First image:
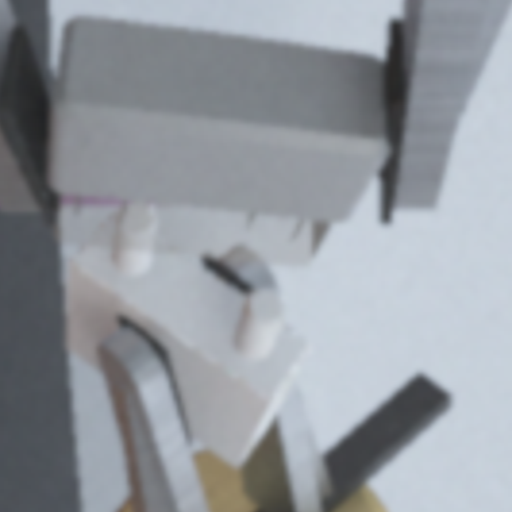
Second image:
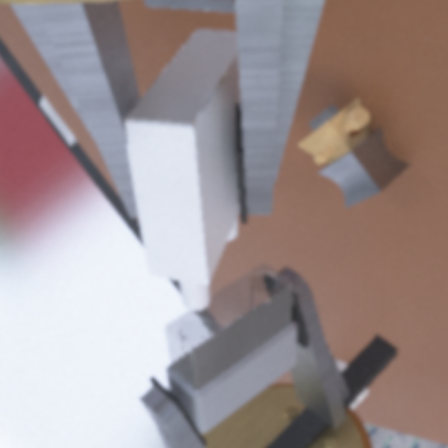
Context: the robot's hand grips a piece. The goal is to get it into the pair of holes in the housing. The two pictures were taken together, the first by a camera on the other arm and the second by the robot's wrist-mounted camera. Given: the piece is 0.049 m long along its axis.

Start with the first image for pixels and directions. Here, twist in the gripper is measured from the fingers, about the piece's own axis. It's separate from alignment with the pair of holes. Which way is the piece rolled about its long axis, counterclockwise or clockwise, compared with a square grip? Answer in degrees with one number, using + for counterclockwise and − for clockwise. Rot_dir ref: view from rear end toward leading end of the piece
-14
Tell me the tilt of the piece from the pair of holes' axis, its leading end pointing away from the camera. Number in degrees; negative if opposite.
1
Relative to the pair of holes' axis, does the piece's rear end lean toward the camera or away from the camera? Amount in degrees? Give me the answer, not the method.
1° toward
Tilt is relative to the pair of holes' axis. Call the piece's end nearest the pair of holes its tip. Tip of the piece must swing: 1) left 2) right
2
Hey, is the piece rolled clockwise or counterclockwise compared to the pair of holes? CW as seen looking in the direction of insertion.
counterclockwise
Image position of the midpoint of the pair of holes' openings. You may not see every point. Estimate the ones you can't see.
[186, 219]
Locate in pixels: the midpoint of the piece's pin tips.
[201, 261]
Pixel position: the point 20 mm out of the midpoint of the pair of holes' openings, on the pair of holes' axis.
[167, 283]
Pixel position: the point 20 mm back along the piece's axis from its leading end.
[186, 319]
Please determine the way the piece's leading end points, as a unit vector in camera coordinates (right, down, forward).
[0.21, -0.41, -0.89]
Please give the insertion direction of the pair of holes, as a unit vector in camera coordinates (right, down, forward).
[0.24, -0.38, -0.89]
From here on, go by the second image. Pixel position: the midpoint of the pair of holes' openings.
[230, 303]
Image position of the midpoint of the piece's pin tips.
[211, 266]
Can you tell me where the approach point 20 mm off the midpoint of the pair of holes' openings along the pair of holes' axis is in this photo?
[226, 238]
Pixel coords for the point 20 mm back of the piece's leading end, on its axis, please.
[205, 195]
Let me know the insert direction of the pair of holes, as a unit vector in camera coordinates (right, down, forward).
[0.01, 0.75, 0.66]
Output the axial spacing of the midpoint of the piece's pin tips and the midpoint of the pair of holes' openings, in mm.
14
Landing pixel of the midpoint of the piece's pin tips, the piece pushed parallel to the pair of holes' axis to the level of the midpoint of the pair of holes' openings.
[215, 309]
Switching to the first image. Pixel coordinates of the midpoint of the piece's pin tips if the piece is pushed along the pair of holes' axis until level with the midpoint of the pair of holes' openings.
[217, 216]
